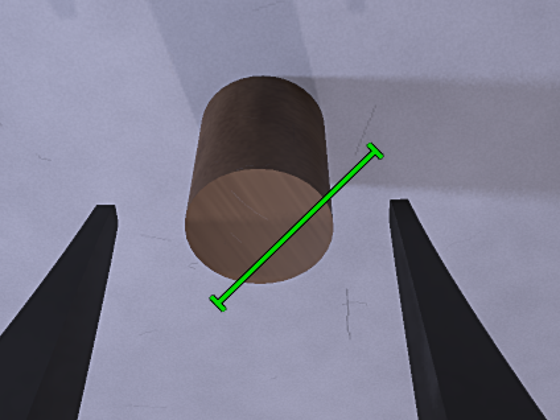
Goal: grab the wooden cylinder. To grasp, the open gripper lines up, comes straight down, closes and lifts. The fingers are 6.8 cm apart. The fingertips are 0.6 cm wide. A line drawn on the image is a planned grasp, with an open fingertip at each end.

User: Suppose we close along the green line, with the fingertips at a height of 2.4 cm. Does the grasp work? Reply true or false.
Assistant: false
